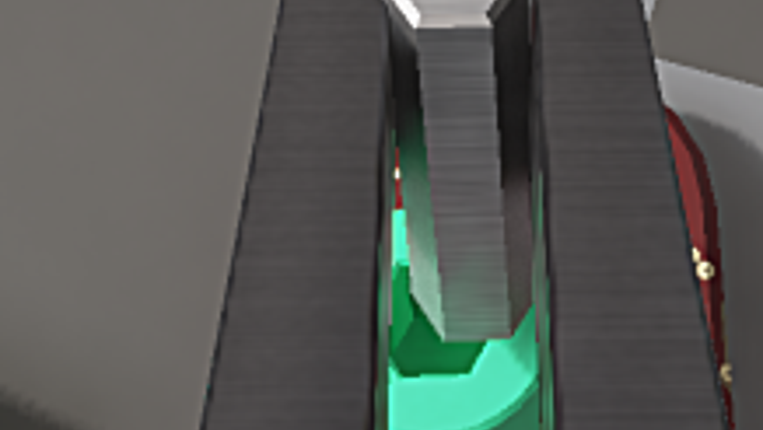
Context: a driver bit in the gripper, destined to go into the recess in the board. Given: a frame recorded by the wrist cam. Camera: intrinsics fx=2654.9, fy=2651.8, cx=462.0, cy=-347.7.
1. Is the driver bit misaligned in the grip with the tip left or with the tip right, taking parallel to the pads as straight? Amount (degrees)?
2° right
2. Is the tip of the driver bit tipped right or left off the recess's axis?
left
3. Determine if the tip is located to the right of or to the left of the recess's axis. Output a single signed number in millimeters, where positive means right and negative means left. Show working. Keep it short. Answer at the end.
Tip at [477, 295], recess at [434, 317]
Gap along the axis ≈ 3.7 mm
Pushed straight in, it lands at [481, 317]
Its miss has a component of 45.6 px right
Scale that way ≈ 16.4 px/mm
Offset = 45.6 / 16.4 = 2.8 mm
Answer: 2.8
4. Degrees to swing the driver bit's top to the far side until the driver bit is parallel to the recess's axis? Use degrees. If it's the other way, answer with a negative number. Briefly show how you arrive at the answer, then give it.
If it were straight, the driver bit would be seen about 21° from end-on
It's seen about 32° from end-on
Its top leans 32 - 21 = 11° to the far side, so its tip points to the near side
Answer: -11
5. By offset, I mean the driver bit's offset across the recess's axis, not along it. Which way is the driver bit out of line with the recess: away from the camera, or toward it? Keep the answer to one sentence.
It is out of line toward the camera.
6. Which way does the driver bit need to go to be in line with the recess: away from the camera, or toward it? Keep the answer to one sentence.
It needs to go away from the camera.
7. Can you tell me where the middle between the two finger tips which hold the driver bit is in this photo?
[461, 31]
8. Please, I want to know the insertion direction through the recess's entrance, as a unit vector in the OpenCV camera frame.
[0.07, 0.56, 0.82]
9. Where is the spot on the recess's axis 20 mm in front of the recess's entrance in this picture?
[406, 186]
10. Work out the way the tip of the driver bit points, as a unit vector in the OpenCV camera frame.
[0.05, 0.72, 0.69]
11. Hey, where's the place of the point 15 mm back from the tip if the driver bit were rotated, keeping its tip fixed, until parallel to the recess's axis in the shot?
[459, 196]
